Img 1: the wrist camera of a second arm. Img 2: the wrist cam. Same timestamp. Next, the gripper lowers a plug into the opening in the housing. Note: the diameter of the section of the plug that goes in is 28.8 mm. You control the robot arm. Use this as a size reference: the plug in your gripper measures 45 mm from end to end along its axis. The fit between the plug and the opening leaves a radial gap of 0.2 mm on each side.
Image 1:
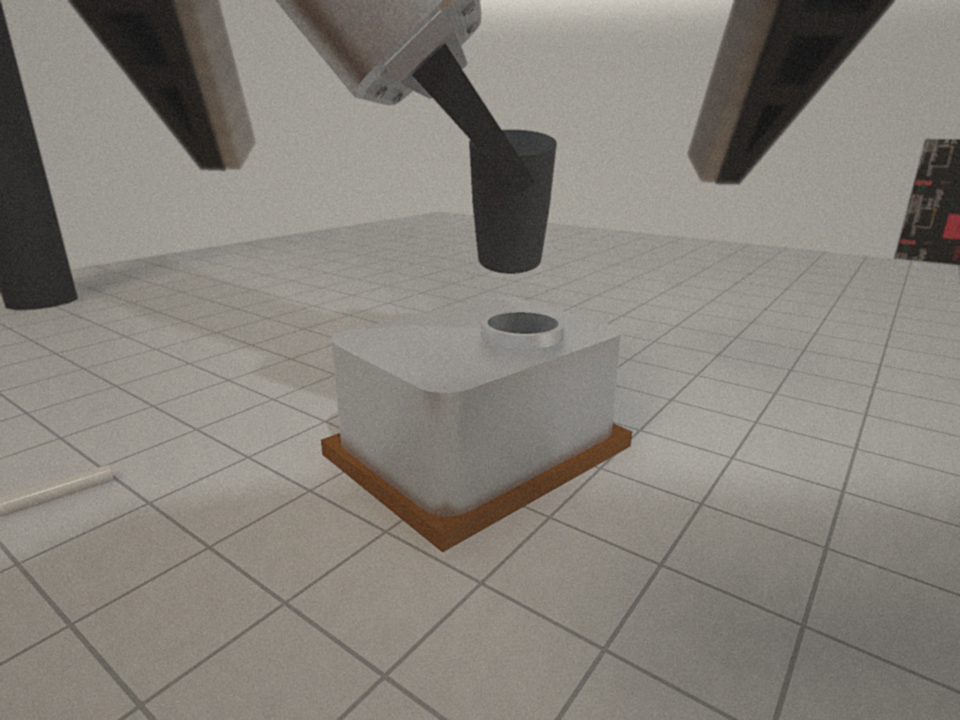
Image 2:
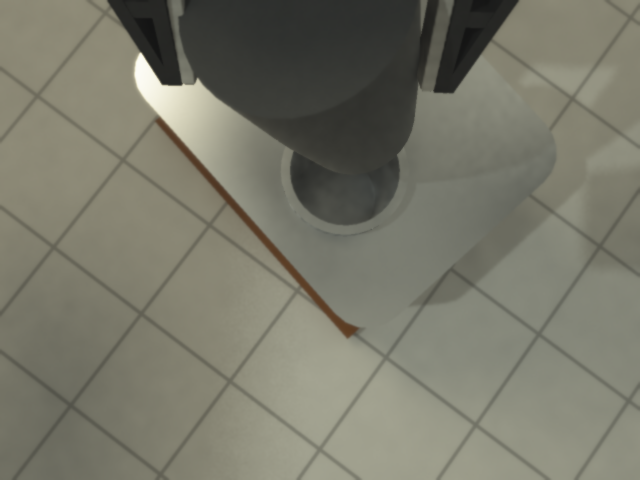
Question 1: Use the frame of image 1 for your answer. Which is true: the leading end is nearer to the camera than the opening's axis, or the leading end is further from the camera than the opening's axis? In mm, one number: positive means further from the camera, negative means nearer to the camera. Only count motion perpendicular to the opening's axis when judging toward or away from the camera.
-0.5
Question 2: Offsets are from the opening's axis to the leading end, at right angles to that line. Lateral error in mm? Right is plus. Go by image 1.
-5.9 mm
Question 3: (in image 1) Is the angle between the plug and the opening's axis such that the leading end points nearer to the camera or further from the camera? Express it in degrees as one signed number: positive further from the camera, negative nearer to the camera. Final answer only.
16
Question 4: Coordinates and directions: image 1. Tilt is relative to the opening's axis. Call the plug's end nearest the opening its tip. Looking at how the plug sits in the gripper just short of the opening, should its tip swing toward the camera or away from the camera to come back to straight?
Its tip should swing 16° toward the camera.
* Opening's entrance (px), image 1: [522, 322]
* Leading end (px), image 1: [509, 258]
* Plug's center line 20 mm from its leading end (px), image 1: [510, 210]
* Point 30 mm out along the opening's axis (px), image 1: [525, 249]
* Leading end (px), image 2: [354, 116]
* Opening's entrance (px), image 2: [345, 170]
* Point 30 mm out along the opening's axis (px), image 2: [357, 139]
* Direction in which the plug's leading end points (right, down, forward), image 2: [0.25, 0.08, 0.96]
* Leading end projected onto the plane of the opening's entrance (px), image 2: [344, 148]
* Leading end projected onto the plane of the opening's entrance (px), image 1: [508, 322]
